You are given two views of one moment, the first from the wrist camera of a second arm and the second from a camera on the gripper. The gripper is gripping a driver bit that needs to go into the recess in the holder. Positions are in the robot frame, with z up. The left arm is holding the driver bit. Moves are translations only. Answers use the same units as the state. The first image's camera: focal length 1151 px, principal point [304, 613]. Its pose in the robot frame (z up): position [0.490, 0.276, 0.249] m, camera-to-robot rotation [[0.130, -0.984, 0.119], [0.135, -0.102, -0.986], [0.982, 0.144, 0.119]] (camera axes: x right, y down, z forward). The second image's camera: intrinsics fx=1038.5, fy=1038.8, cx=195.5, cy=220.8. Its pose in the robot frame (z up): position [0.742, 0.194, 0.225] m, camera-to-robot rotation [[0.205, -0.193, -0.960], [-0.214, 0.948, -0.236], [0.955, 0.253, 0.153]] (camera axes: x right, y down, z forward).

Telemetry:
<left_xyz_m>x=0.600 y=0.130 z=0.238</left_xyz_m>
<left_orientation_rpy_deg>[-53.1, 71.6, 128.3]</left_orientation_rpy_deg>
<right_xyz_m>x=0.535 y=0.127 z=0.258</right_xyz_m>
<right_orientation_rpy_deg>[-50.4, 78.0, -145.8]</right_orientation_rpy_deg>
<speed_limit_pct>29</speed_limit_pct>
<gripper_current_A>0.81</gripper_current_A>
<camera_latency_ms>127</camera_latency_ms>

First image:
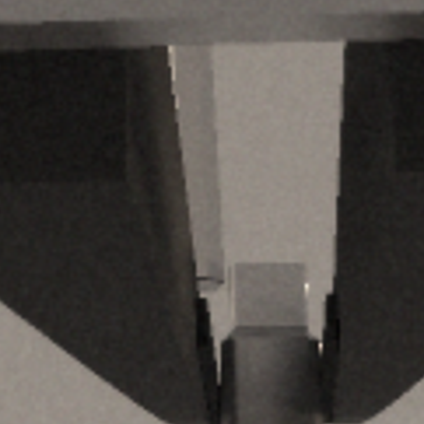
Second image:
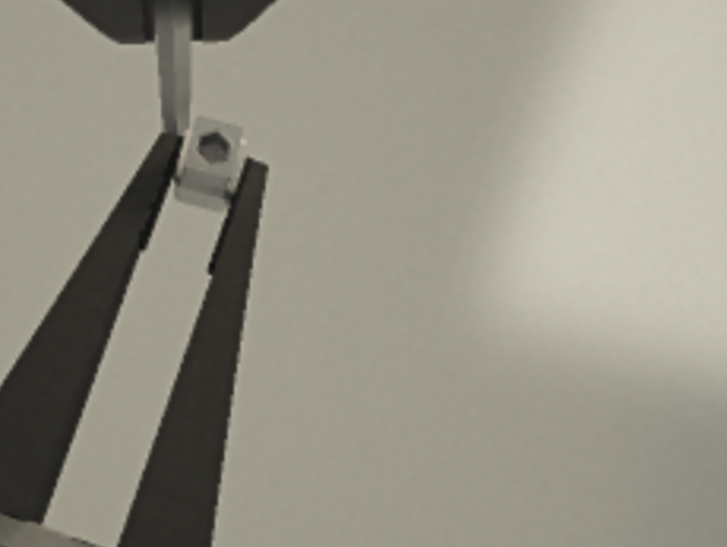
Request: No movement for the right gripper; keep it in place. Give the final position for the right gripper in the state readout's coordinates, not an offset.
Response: x=0.535 y=0.127 z=0.258
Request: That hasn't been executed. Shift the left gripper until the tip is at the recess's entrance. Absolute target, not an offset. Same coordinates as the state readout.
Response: x=0.601 y=0.133 z=0.246
